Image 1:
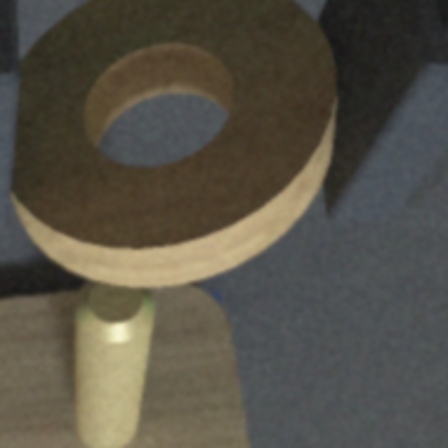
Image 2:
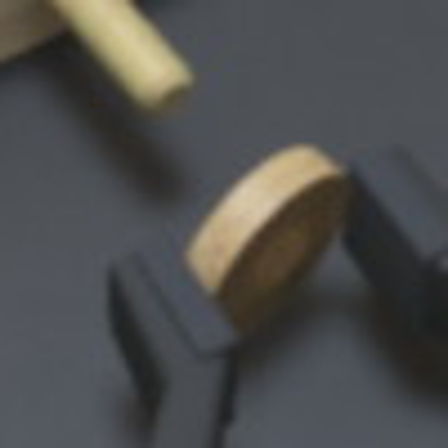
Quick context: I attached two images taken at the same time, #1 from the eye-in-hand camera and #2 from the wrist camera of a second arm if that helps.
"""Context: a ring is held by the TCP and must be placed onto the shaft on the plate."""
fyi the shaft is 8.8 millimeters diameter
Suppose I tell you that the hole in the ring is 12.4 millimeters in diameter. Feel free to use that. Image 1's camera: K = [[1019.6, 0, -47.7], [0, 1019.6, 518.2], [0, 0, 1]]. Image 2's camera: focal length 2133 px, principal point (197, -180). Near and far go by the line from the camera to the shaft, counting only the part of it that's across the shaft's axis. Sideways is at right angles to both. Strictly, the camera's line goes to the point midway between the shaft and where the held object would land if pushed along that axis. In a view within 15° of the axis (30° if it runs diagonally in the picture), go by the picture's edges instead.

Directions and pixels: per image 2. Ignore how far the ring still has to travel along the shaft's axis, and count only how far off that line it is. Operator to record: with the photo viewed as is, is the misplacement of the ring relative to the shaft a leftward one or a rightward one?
Leftward
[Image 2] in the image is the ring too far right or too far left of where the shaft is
too far left
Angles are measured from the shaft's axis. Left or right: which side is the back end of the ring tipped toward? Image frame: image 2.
Right
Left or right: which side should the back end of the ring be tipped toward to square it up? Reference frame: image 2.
Left
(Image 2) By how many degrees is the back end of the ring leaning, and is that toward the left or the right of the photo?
8°, toward the right.
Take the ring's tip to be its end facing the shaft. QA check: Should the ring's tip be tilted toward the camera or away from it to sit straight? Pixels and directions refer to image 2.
The tip should be tilted 8° away from the camera.
